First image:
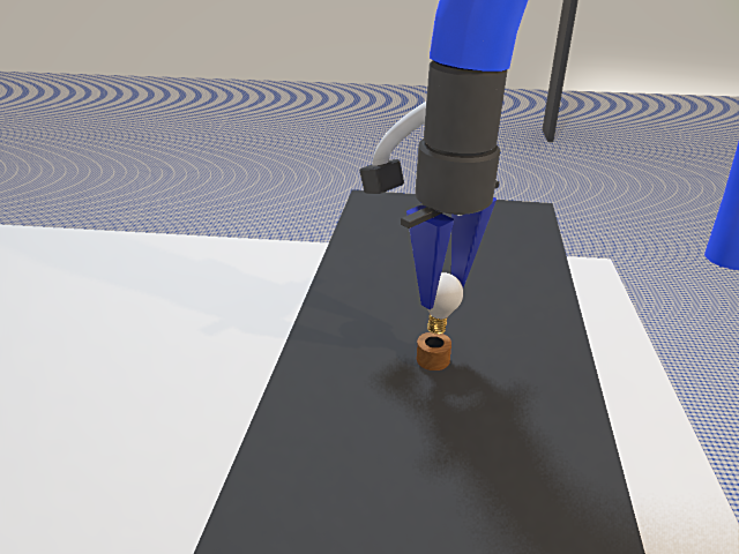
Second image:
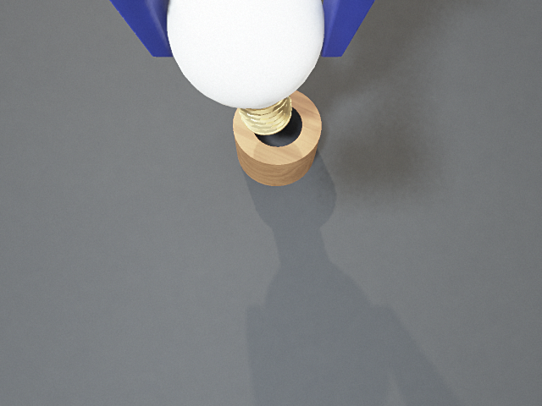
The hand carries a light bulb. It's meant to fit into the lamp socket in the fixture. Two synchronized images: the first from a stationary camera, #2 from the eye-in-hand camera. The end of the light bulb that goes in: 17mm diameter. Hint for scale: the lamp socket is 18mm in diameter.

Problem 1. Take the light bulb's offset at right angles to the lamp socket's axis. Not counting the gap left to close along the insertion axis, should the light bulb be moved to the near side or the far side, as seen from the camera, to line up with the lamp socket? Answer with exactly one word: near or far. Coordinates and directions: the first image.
near

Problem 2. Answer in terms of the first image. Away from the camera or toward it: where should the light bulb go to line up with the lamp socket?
Toward it

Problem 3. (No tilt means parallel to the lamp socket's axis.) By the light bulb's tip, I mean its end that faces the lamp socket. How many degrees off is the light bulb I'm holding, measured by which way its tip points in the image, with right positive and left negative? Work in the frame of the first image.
-4°

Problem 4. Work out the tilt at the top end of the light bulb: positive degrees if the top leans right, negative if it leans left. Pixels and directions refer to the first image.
+4°

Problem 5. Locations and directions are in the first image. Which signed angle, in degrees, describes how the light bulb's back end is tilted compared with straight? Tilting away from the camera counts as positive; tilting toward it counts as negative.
+6°

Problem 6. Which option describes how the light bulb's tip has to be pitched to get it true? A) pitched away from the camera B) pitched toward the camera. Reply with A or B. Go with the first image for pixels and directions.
A
